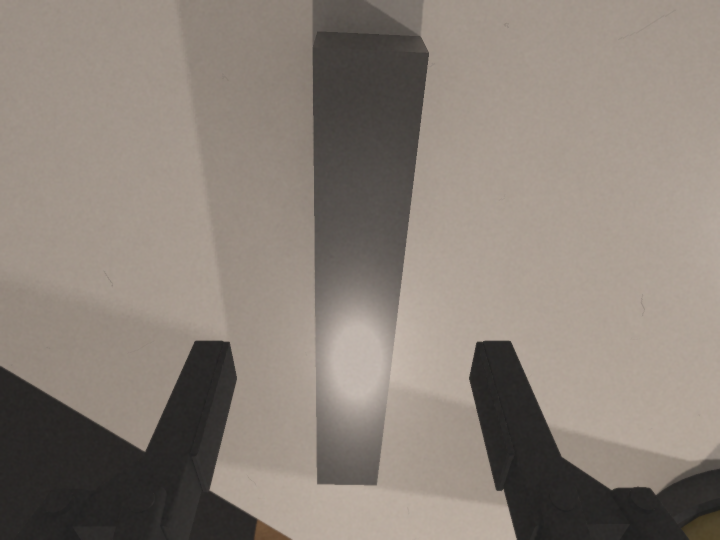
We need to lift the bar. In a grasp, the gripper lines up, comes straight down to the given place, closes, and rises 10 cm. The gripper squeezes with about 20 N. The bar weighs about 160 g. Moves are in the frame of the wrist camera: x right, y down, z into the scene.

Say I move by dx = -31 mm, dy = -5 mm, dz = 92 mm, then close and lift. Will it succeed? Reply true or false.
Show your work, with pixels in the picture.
Open fingertips: (217, 311) and (358, 311)
Their height above the table: 6 mm
Way in: a finger hits the bar at (359, 325).
Answer: false

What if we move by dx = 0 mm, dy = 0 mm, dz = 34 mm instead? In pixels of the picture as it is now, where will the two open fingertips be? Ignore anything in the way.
(259, 341) and (449, 341)

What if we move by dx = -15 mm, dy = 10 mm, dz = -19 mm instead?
(148, 418) and (428, 418)

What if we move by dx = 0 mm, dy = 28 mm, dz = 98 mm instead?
(287, 382) and (424, 382)

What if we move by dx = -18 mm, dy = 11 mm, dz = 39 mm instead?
(211, 371) and (396, 371)

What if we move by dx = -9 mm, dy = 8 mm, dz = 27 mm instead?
(228, 368) and (426, 368)

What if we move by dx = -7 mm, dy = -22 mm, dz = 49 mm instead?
(248, 275) and (422, 276)

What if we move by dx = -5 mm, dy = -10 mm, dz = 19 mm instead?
(232, 314) and (441, 314)

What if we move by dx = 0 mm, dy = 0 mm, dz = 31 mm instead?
(257, 342) and (449, 342)
